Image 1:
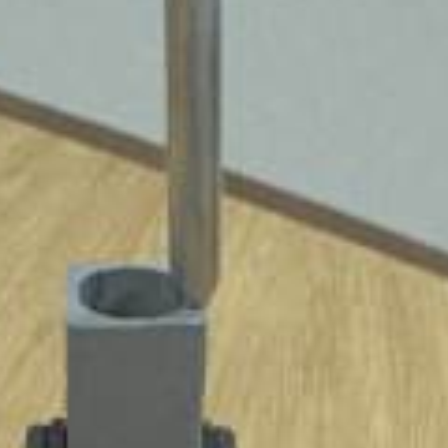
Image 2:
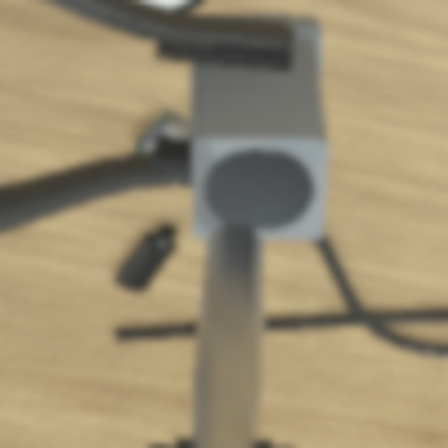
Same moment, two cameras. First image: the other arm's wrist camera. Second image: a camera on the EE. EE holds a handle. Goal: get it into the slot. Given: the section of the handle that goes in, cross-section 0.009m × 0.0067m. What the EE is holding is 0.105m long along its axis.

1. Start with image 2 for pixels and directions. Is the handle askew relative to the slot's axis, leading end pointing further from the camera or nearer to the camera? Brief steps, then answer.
If it were straight, the handle would be seen about 34° from end-on
It's seen about 31° from end-on
Its rear end leans 34 - 31 = 3° nearer to the camera, so its leading end points further from the camera
Answer: Further
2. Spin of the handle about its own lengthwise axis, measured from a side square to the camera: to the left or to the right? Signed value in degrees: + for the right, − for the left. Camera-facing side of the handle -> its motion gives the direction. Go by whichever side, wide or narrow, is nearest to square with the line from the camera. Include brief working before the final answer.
Across its leading end, its midline runs from (219, 233) to (253, 235)
Square to the camera, that would run from (219, 233) to (253, 235)
So it's rolled about 0°
Answer: 0
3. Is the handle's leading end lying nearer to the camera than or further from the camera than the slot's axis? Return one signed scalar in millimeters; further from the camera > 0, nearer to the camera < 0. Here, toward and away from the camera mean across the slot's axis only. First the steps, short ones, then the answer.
Image 2: leading end at (236, 234), slot at (259, 190)
Image 1: leading end at (194, 299), slot at (133, 291)
Let g be the gap along the axis, d the offset away from image 2's camera, and s the offset to the right in image 2
s ≈ -3.6 mm
In image 2 it looks 6.7 mm out along the axis: 0.53 g + 0.85 d + 0.02 s = 6.7
In image 1 it looks -0.9 mm out along the axis: 0.91 g + 0.04 d + 0.41 s = -0.9
Solving: g = 0.3 mm, d = 7.8 mm
Answer: 7.8
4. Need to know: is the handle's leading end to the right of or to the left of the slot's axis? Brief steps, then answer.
Leading end at (236, 234), slot at (259, 190)
Gap along the axis ≈ 0.3 mm
Pushed straight in, it lands at (236, 233)
Its miss has a component of 23.6 px to the left
Scale that way ≈ 6.52 px/mm
Offset = 23.6 / 6.52 = 3.6 mm
Answer: Left
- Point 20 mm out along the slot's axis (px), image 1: (136, 146)
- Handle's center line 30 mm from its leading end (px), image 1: (193, 74)
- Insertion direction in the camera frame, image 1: [-0.03, 0.90, 0.44]
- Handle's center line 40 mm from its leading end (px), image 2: (226, 394)
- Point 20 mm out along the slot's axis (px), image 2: (261, 266)
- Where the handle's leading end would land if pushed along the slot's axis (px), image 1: (194, 302)
